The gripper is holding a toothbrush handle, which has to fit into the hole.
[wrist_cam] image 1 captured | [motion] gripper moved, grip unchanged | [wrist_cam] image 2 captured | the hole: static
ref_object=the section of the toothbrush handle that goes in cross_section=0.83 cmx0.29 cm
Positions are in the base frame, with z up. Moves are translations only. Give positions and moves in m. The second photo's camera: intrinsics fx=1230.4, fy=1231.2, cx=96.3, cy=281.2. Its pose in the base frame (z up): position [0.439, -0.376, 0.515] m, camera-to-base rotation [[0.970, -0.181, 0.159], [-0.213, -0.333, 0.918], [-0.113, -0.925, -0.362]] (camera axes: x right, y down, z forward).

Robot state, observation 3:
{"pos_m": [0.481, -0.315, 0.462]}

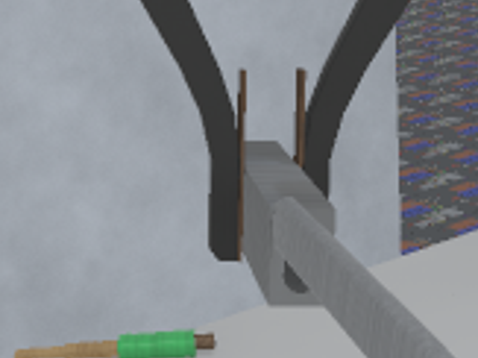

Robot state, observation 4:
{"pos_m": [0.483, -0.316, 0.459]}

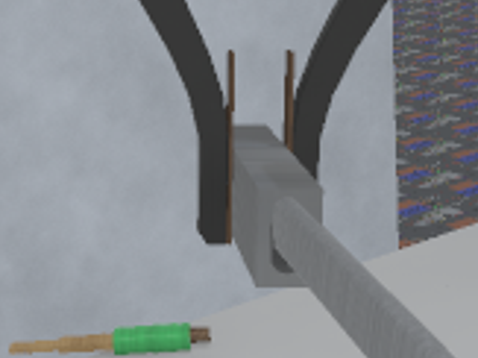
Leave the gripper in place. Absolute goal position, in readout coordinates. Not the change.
[0.483, -0.316, 0.459]
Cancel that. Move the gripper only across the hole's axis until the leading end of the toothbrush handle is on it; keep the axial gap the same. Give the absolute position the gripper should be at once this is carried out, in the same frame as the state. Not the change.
[0.484, -0.317, 0.455]
